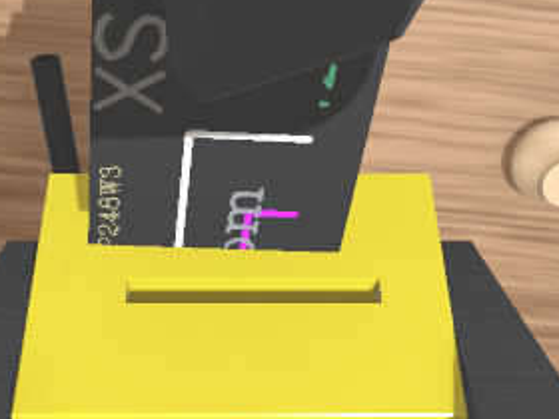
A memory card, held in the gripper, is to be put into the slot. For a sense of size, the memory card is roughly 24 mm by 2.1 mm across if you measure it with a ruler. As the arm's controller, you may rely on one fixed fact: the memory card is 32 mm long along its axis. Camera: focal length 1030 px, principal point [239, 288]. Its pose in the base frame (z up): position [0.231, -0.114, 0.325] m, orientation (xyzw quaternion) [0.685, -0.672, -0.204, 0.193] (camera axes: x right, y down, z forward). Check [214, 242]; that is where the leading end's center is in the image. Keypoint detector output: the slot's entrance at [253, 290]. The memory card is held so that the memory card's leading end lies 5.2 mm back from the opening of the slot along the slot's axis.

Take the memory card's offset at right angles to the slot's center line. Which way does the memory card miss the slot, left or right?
left
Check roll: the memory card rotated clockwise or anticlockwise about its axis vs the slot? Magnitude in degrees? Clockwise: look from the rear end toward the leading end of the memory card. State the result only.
4° anticlockwise
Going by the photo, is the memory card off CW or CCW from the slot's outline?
It's off 4° CCW.
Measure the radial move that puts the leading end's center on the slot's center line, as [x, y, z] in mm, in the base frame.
[-0.5, -3.8, 1.6]
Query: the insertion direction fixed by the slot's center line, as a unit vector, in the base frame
[-0.94, -0.01, -0.33]
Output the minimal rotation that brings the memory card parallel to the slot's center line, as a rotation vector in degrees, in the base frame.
[-2, -8, 6]
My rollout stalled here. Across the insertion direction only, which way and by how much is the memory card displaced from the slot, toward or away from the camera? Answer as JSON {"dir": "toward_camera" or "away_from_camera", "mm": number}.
{"dir": "away_from_camera", "mm": 1.8}
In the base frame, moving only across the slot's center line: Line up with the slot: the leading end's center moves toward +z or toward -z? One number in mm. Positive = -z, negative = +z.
-1.6
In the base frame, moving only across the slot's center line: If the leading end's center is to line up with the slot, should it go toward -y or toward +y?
-y
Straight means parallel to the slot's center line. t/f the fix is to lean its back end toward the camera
true
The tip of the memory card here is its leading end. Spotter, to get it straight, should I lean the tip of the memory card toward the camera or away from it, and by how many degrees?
Away from the camera, 8°
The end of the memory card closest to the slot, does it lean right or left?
It leans left.
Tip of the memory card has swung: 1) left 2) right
1
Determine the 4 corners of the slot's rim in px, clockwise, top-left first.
[127, 277], [379, 277], [382, 303], [125, 303]
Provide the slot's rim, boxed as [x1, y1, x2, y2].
[125, 277, 382, 303]
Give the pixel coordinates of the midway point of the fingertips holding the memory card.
[239, 10]
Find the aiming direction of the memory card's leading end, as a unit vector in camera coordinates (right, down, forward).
[-0.11, 0.71, 0.69]
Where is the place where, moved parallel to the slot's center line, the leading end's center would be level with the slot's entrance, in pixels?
[215, 276]
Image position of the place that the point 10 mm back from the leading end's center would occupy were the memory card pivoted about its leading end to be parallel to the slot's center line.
[212, 169]
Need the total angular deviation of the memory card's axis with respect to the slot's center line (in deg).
10
